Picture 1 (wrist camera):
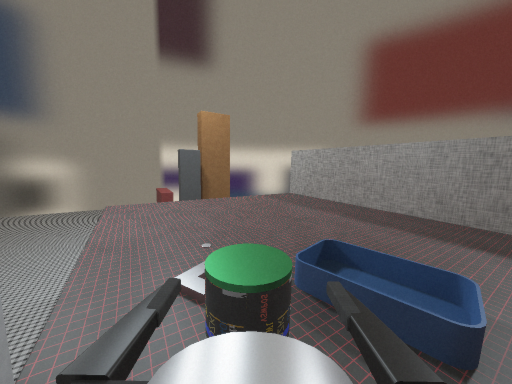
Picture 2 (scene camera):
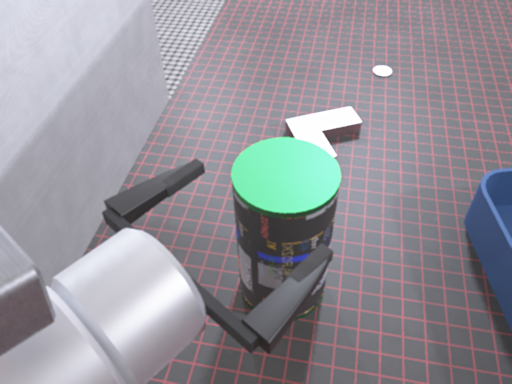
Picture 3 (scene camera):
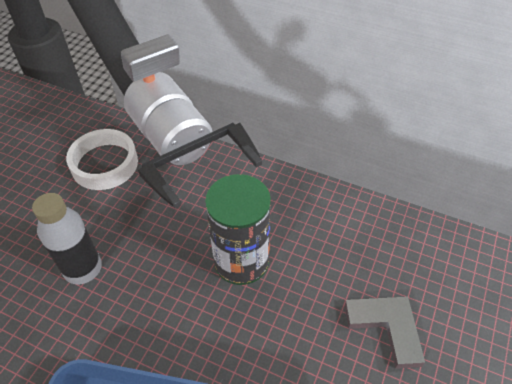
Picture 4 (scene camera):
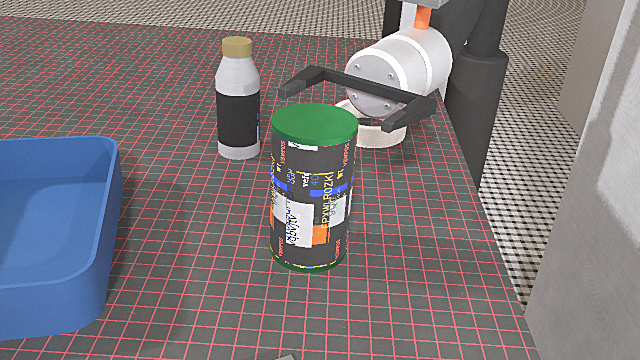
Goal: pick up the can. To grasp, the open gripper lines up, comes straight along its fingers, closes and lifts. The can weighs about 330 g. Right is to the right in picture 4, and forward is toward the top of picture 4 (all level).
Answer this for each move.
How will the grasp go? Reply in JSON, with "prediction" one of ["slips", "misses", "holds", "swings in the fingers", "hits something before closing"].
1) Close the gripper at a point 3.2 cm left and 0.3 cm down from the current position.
{"prediction": "hits something before closing"}
